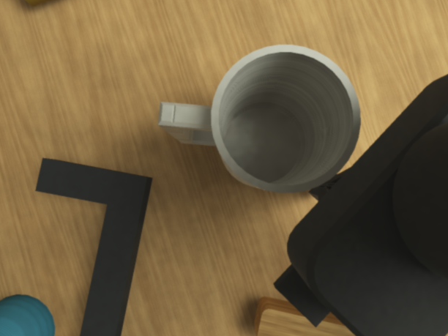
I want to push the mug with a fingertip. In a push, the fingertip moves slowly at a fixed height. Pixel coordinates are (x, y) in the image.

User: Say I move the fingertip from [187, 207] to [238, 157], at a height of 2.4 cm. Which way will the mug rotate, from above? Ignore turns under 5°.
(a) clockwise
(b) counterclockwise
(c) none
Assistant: c
